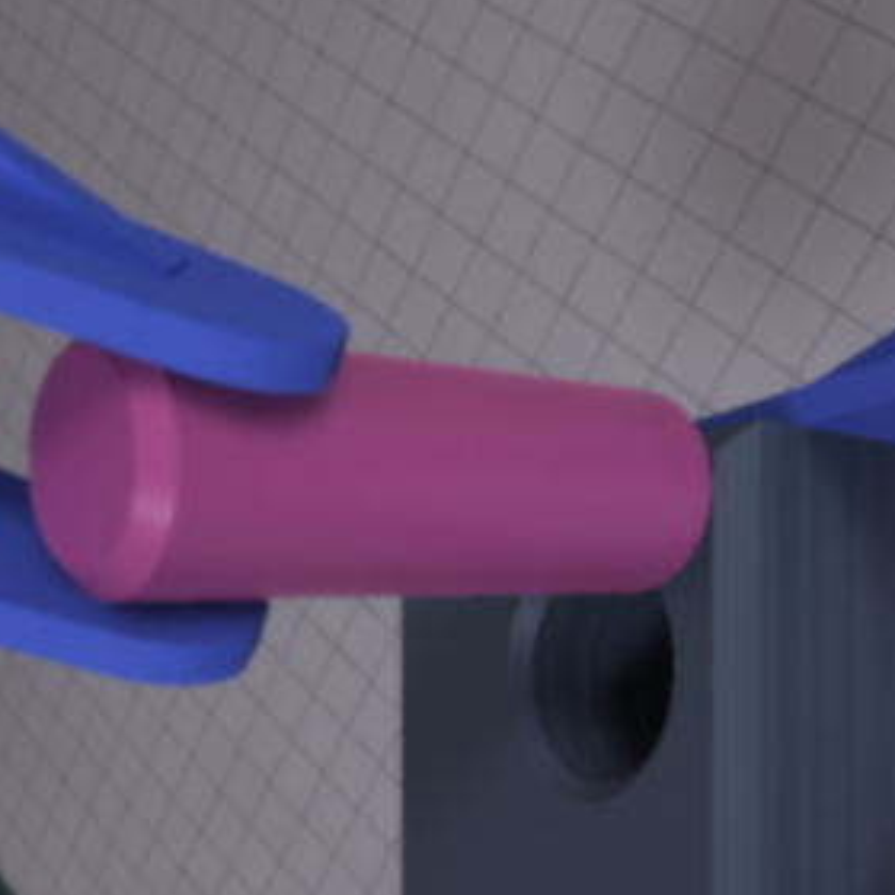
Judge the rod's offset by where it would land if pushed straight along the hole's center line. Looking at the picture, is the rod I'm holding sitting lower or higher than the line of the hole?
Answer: higher
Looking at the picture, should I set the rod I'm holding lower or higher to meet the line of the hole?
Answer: lower
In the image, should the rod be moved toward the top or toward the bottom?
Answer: Bottom
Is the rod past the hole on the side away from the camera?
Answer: No
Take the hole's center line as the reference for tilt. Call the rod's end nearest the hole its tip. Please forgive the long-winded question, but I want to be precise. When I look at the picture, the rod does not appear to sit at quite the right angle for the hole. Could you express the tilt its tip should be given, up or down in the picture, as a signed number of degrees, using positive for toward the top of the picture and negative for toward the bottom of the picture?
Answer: -3°
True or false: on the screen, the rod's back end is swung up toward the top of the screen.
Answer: False
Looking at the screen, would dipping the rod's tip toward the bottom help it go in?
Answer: Yes
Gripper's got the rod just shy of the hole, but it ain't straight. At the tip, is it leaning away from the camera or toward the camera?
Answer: Away
